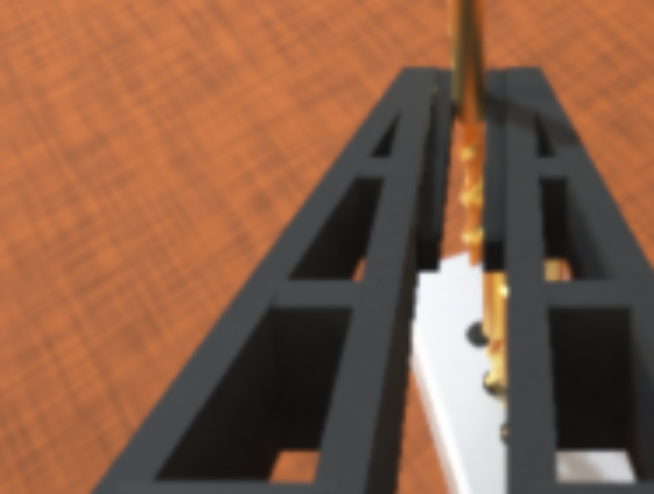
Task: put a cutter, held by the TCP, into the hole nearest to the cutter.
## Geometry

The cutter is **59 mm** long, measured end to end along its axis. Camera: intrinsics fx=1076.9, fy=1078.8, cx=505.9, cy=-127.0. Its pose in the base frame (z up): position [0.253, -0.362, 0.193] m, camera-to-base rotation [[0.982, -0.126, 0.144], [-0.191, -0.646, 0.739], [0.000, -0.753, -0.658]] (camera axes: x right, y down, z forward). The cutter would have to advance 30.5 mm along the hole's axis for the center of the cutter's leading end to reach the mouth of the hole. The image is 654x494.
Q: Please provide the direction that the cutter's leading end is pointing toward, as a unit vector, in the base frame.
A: [0.00, 0.00, -1.00]
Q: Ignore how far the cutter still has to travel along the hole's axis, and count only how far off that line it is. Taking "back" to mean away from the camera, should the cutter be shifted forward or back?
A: back
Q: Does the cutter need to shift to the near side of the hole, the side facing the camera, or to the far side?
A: far
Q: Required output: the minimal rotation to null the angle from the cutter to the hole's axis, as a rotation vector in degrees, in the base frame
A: [0, 0, 0]
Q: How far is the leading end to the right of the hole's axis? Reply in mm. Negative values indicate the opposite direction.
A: 0
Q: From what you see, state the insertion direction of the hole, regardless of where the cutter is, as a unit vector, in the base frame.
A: [0.00, 0.00, -1.00]
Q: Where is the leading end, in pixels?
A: [475, 255]
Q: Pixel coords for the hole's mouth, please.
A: [479, 334]
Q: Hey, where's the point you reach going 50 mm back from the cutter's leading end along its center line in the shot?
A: [466, 18]
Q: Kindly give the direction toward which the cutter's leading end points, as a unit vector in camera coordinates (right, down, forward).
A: [0.00, 0.75, 0.66]
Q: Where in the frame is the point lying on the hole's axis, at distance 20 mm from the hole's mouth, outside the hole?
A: [477, 270]
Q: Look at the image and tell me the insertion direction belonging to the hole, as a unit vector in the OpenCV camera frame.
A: [0.00, 0.75, 0.66]
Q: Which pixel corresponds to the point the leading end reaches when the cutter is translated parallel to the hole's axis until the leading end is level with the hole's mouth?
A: [479, 355]
